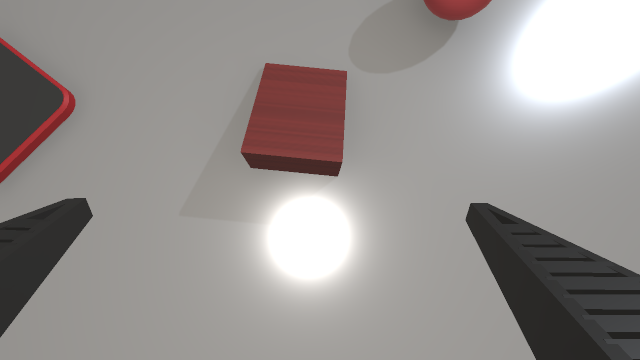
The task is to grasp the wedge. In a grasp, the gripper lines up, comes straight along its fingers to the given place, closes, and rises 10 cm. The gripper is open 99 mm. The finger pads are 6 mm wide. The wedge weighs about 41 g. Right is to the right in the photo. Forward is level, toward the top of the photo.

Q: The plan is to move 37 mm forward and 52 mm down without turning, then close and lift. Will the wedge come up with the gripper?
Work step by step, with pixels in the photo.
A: Open fingertips: [180, 142] and [404, 146]
Their height above the table: 35 mm
Way in: clear.
Between the pads: nothing. They close 12 mm short of it.
Answer: No.
